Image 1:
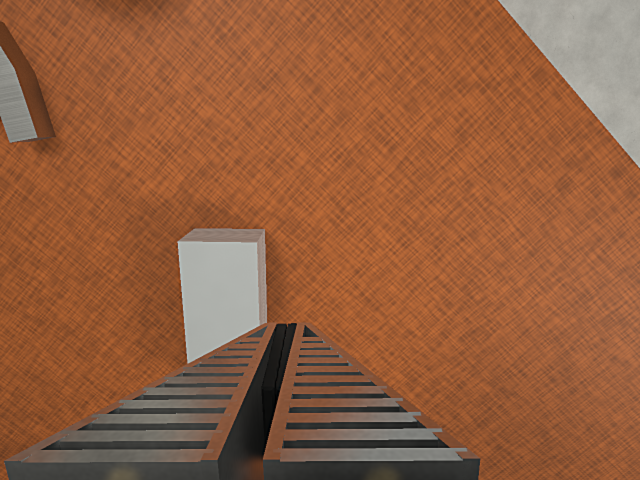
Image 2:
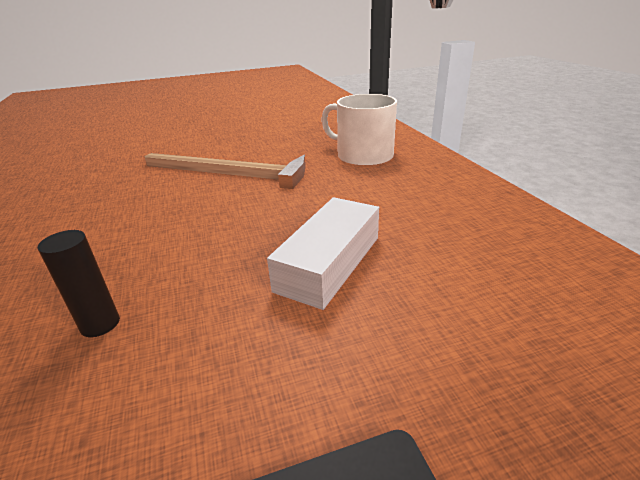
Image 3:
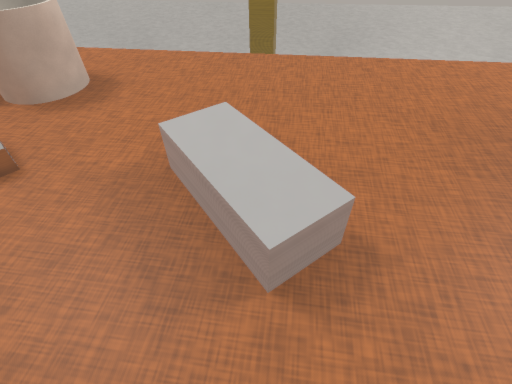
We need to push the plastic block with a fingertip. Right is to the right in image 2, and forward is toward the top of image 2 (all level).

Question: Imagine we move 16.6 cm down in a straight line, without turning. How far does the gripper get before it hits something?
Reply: All the way
